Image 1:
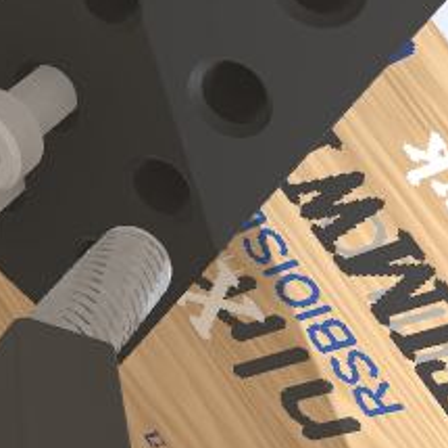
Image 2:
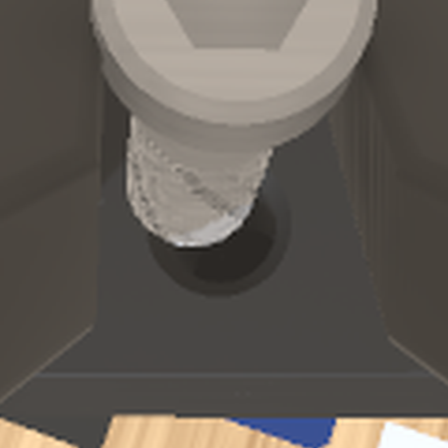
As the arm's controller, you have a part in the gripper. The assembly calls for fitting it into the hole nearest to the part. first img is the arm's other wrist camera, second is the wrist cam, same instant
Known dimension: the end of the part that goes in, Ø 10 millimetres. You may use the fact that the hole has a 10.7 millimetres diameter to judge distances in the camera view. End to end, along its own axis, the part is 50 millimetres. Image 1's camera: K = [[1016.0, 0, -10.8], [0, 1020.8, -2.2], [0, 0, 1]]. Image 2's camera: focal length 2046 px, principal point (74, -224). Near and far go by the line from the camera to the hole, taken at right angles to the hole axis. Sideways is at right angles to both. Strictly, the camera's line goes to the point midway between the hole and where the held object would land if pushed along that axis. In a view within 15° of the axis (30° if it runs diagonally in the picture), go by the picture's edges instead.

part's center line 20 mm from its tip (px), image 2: (205, 117)
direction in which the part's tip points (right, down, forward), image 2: [0.00, 0.40, 0.91]

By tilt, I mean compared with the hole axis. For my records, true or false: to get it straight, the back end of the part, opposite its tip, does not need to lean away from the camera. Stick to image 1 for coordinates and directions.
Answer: False
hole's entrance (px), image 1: (229, 97)
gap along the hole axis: 39.9 mm
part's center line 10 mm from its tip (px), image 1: (100, 302)
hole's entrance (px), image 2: (218, 222)
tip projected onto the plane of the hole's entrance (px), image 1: (261, 113)
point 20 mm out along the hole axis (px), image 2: (197, 175)
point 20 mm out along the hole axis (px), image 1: (170, 160)
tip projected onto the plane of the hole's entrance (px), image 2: (234, 277)
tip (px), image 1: (135, 260)
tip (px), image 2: (190, 183)
